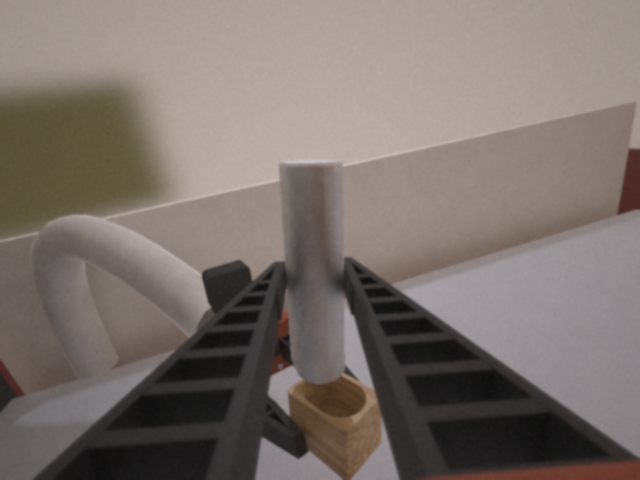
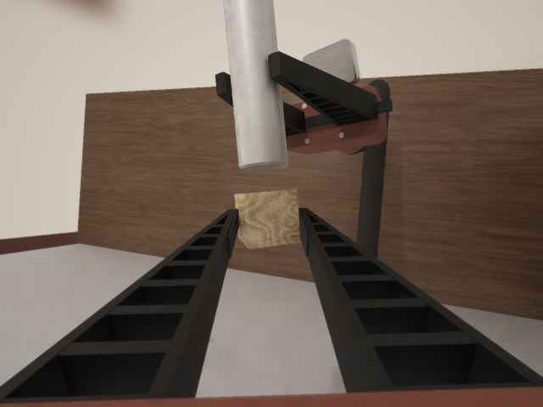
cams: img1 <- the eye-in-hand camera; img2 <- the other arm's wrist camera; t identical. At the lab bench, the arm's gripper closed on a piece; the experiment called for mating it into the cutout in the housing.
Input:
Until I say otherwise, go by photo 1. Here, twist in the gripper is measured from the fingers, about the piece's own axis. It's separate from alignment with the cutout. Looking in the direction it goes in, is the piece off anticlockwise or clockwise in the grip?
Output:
anticlockwise

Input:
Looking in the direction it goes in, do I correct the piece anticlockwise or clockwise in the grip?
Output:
clockwise

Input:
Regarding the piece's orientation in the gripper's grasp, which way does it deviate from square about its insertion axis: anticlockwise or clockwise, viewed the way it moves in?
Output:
Anticlockwise

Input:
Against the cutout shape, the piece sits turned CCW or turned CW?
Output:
CW

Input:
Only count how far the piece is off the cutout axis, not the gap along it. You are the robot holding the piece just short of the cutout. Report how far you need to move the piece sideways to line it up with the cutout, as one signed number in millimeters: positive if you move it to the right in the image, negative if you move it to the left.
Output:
+7.7 mm

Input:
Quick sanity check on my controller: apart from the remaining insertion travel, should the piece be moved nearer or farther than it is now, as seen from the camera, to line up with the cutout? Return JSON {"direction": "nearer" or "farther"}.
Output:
{"direction": "nearer"}

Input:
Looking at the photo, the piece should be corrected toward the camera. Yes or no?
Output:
Yes

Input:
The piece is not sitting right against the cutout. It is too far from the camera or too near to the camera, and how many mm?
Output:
Too far from the camera, by 8.0 mm.
